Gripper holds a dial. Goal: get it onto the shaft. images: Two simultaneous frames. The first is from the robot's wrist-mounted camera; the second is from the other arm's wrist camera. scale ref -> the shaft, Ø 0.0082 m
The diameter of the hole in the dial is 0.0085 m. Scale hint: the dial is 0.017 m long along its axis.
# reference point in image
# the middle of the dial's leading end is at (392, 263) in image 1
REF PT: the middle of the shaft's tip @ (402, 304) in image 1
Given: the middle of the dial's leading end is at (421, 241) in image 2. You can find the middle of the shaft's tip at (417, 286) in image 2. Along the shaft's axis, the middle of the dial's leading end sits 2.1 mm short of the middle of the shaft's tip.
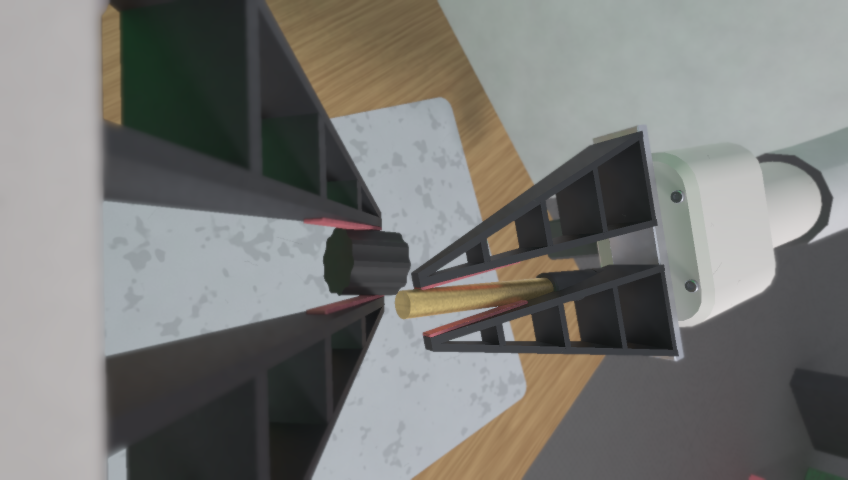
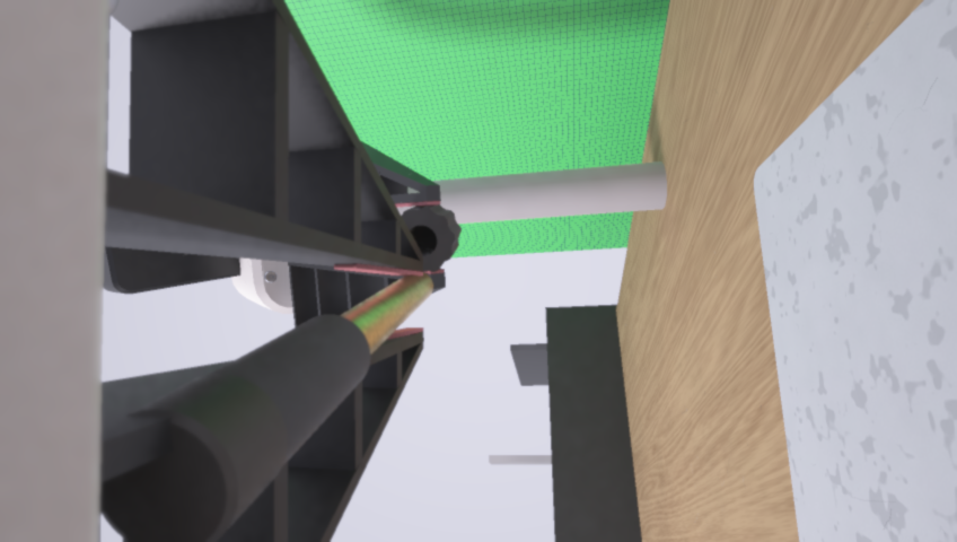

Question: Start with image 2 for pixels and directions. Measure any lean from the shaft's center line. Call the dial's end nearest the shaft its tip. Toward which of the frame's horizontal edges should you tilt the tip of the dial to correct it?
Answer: Toward the top edge

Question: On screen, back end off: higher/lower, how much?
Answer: Higher, 4°

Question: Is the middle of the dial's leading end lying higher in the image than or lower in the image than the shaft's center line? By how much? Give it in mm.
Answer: 11.9 mm higher

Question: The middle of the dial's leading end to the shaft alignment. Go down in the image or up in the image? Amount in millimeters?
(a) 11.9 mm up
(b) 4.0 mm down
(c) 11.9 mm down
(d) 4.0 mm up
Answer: c
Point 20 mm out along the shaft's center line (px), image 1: (338, 312)
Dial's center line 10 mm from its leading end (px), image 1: (361, 262)
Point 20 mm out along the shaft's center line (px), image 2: (431, 276)
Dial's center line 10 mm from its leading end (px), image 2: (427, 236)
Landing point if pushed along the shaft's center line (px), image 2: (419, 241)
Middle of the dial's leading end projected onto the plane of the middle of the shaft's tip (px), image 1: (398, 263)

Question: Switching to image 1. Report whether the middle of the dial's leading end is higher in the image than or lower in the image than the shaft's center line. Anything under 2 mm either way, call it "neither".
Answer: Higher
